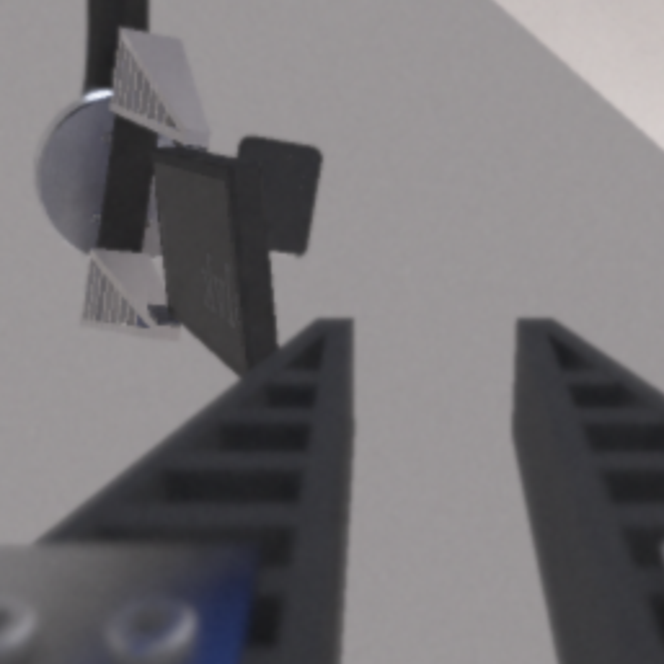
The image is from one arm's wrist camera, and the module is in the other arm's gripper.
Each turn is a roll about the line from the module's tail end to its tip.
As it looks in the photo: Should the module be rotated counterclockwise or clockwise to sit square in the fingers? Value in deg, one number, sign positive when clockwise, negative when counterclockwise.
13.5

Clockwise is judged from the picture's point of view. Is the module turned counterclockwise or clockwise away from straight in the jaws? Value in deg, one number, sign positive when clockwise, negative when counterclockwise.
-13.5

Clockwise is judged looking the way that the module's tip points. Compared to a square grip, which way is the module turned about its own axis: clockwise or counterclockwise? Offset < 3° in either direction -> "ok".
clockwise

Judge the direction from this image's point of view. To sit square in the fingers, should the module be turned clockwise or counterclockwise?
clockwise
